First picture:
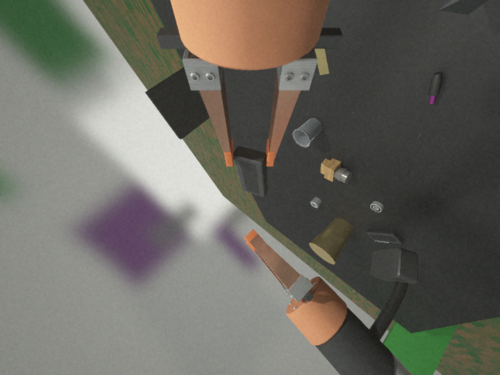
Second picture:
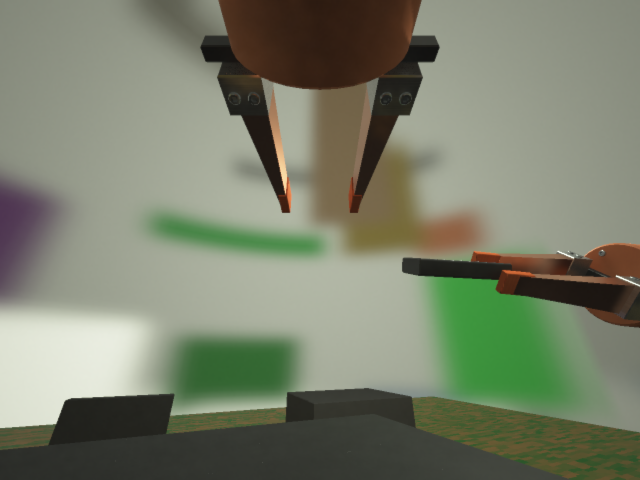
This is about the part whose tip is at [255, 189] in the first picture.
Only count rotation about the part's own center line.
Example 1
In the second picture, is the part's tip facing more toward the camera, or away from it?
toward
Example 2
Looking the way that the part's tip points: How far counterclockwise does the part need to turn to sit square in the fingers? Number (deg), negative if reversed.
+22
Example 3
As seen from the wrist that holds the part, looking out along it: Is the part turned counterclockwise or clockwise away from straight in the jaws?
clockwise
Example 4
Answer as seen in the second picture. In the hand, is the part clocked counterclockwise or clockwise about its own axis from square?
counterclockwise
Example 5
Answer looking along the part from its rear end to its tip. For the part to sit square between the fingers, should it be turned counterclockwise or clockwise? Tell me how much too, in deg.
22° counterclockwise
